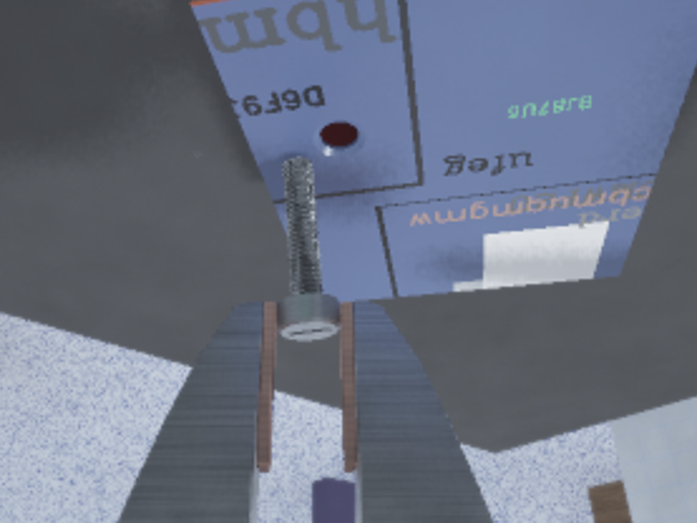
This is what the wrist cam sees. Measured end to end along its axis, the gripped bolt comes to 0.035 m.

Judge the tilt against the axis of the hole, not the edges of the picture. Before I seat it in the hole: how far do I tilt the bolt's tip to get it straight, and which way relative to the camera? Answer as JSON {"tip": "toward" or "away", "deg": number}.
{"tip": "away", "deg": 9}
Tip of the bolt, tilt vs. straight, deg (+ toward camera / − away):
9°
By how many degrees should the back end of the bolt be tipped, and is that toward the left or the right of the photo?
4°, toward the left.
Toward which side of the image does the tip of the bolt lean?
Left
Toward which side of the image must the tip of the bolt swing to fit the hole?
Right
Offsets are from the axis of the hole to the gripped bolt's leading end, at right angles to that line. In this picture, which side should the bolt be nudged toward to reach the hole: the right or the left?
It should be nudged toward the right.
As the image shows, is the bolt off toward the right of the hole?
No
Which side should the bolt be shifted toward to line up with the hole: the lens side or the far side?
the lens side
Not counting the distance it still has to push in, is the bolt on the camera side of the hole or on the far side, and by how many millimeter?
On the far side, 6.6 mm.
